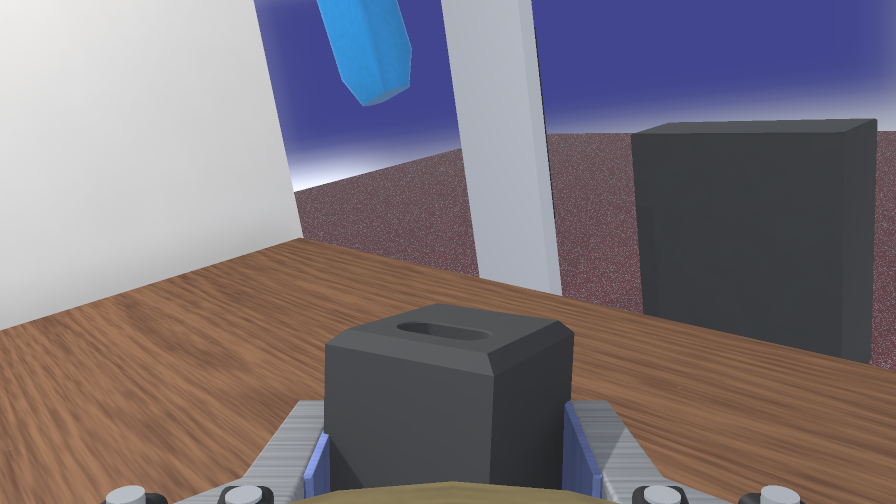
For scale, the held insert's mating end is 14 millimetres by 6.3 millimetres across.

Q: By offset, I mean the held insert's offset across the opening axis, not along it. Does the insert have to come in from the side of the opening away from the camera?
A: No

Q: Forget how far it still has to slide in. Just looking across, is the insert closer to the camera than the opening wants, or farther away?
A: closer

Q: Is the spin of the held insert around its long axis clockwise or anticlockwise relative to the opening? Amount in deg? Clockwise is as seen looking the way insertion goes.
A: 23 degrees clockwise

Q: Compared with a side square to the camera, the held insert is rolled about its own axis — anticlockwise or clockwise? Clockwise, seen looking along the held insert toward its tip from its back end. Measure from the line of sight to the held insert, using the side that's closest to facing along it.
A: anticlockwise

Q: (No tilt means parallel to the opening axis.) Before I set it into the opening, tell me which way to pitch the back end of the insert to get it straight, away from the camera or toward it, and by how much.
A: Toward the camera by 3°

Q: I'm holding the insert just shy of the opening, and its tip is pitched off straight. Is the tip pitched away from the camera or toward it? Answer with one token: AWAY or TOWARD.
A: TOWARD

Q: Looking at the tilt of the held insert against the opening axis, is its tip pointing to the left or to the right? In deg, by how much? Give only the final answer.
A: 19 degrees right

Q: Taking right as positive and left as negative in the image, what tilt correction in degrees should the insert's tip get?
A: -19°

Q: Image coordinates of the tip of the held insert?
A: (385, 96)

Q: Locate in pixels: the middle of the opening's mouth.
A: (443, 330)

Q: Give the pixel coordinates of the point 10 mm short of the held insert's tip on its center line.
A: (364, 29)

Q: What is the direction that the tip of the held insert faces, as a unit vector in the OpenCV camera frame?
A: [0.29, 0.95, 0.08]

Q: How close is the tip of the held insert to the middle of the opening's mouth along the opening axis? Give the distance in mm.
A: 36.6 mm

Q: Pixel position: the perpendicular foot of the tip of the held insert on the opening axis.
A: (451, 105)

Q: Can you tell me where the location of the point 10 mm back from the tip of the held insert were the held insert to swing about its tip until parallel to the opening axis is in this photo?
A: (387, 26)

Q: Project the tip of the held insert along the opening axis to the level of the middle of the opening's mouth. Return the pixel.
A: (379, 340)
